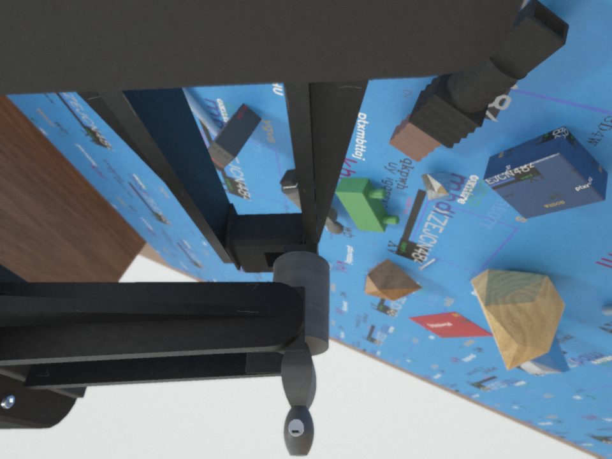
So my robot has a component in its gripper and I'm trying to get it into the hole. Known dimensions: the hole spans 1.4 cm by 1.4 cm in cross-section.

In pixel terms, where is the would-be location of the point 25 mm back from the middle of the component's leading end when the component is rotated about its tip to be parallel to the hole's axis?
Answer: (301, 306)
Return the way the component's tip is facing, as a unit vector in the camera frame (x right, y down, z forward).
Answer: [0.00, -0.82, 0.57]
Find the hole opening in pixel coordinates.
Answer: (281, 259)
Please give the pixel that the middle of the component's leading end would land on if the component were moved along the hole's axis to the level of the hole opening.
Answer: (302, 242)
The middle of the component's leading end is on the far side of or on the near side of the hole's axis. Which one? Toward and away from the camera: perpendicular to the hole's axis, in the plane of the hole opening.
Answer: Near side
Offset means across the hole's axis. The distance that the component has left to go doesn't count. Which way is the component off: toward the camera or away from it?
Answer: Toward the camera, 15.6 mm.
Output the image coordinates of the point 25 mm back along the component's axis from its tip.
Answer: (301, 306)
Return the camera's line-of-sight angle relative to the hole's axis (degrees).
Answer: 60
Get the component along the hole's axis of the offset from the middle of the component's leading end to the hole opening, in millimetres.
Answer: 4.7
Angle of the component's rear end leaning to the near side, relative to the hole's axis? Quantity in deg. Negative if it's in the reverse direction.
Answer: 0
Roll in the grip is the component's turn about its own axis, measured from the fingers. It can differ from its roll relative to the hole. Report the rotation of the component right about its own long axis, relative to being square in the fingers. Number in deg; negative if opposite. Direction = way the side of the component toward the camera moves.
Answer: 0
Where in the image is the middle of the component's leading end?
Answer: (302, 252)
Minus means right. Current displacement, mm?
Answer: -9.4 mm
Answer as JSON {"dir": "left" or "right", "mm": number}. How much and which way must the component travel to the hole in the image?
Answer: {"dir": "left", "mm": 9.4}
